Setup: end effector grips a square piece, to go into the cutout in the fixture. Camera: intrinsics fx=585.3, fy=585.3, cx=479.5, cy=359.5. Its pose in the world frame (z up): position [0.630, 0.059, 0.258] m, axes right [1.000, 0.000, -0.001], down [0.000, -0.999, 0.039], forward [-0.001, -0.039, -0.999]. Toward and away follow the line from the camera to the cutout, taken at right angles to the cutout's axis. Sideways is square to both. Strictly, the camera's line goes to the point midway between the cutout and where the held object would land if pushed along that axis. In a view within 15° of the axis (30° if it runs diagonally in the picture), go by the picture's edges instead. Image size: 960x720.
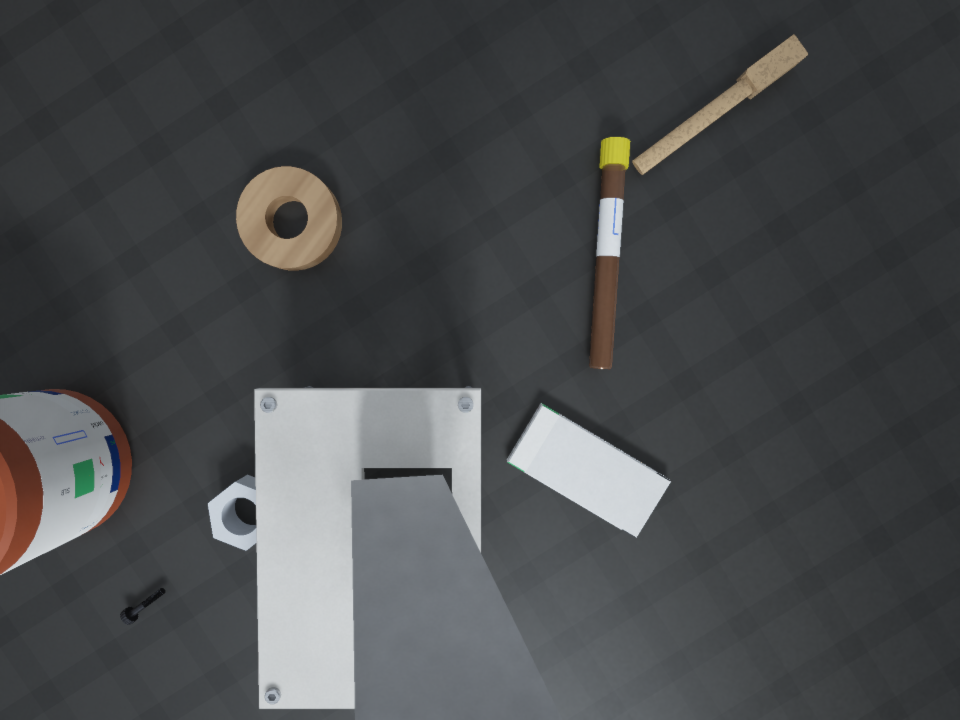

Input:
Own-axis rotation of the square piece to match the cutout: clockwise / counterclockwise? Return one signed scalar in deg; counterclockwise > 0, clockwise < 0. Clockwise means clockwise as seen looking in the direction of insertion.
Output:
0
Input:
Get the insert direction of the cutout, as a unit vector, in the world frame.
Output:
[0.00, 0.00, -1.00]
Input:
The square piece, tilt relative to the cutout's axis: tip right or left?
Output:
left
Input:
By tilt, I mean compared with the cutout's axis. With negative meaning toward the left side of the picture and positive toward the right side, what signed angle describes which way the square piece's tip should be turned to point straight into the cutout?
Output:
+14°
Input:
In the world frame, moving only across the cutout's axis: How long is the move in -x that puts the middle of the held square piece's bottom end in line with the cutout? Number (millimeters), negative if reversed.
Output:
-1
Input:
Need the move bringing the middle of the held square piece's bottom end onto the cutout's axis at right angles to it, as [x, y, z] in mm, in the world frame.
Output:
[1.5, -1.0, 0.0]
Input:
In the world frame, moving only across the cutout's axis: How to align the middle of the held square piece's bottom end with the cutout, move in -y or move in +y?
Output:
-y
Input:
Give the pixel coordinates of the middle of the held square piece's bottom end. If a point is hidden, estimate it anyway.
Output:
(397, 520)
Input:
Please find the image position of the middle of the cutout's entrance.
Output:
(407, 512)
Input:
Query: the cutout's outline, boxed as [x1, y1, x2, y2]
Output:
[361, 467, 452, 557]
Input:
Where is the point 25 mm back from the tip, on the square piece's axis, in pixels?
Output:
(404, 554)
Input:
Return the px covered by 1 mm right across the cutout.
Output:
2.8
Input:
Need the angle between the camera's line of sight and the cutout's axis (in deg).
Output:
18
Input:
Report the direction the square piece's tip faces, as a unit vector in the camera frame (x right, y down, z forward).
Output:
[-0.22, -0.13, 0.97]
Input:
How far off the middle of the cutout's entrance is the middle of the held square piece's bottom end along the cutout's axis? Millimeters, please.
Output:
13 mm
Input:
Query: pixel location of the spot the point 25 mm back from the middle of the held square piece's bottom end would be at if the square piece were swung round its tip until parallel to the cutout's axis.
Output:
(386, 547)
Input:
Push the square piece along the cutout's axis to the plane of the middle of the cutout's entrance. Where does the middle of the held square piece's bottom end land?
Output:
(402, 509)
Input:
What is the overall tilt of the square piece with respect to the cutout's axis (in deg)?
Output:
14
